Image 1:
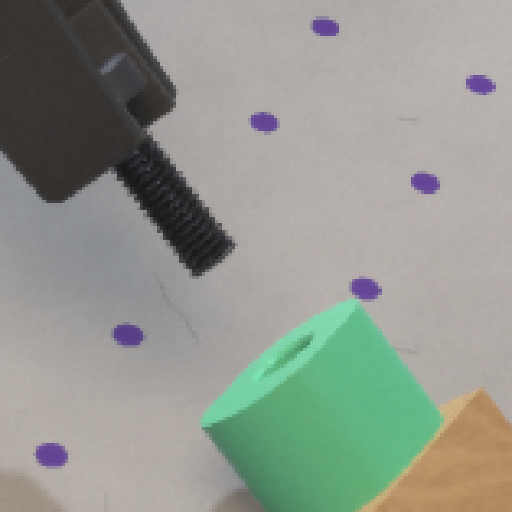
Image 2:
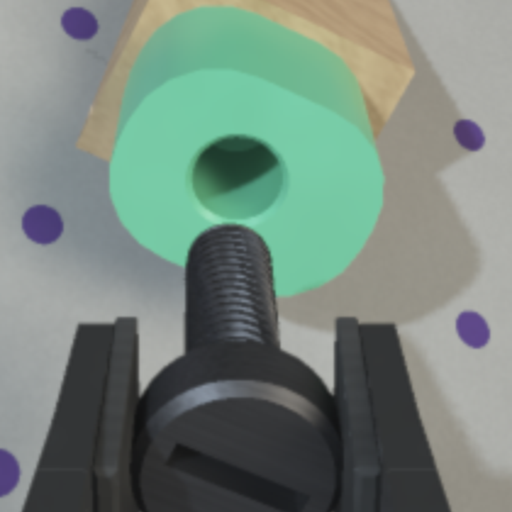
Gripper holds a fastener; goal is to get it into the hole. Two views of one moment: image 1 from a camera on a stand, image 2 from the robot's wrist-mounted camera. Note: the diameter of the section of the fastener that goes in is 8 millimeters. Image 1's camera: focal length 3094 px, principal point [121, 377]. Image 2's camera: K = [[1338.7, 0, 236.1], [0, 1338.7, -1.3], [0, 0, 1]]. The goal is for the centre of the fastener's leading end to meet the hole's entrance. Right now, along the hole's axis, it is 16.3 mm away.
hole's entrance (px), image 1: [283, 357]
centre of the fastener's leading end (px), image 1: [214, 261]
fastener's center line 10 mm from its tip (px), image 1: [170, 204]
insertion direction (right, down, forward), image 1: [0.60, 0.78, 0.15]
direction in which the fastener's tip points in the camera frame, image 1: [0.61, 0.78, 0.17]
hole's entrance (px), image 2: [237, 181]
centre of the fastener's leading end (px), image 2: [228, 259]
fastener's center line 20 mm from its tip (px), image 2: [234, 388]
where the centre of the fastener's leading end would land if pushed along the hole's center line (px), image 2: [228, 181]
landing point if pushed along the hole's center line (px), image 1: [284, 354]

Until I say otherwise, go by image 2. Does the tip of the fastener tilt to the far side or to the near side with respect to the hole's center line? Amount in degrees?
0°

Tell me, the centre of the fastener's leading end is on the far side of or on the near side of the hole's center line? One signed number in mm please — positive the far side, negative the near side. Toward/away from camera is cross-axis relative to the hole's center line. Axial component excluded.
-0.1
